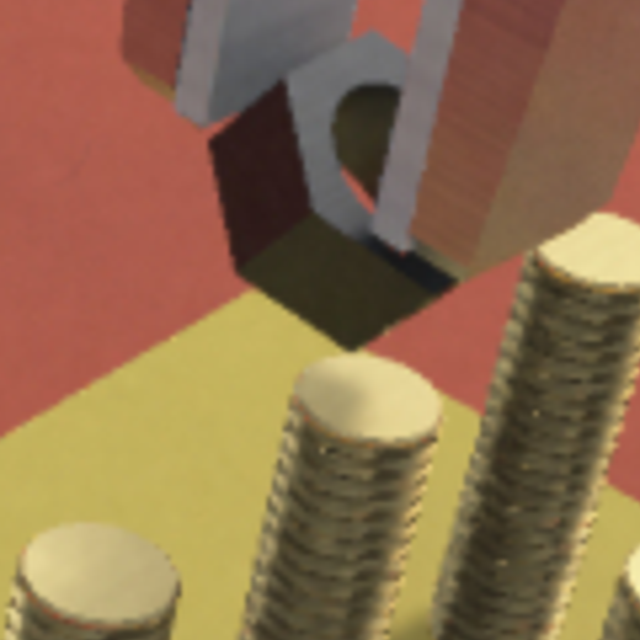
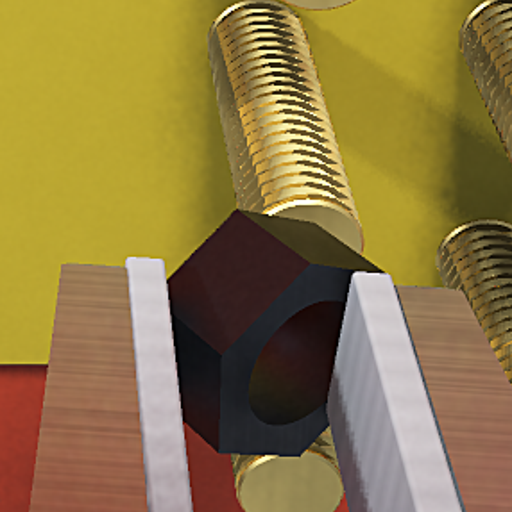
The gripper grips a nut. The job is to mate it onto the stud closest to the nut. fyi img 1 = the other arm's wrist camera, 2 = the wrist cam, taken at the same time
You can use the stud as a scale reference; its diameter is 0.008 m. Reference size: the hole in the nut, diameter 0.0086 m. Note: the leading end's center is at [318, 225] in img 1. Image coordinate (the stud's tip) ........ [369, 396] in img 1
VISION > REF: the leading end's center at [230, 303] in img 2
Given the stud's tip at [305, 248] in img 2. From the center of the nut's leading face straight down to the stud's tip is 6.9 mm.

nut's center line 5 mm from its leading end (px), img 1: [380, 177]
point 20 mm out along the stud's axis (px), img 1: [454, 48]
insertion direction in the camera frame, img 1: [-0.11, 0.76, 0.64]
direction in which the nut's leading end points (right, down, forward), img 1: [-0.50, 0.36, 0.79]
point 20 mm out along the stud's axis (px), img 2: [357, 468]
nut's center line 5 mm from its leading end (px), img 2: [284, 347]
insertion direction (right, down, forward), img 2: [0.06, -0.47, 0.88]
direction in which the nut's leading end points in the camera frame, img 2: [-0.51, -0.37, 0.78]
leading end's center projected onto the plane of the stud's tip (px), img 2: [219, 236]
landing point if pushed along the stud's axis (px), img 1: [293, 338]
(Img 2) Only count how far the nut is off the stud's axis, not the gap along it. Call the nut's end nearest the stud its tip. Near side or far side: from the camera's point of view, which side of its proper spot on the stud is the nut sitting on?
Near side
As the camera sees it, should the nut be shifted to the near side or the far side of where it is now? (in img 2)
the far side
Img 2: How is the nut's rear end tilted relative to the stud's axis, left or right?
right
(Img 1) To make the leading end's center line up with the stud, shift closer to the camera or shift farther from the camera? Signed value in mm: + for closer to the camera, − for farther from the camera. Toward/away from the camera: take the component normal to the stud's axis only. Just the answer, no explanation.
3.7
